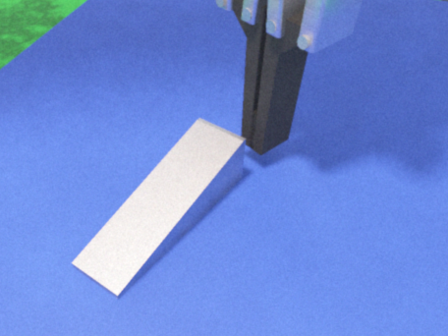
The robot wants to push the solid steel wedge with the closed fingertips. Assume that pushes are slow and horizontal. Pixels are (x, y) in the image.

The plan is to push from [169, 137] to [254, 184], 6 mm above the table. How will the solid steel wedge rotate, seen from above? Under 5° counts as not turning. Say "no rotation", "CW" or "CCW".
CW
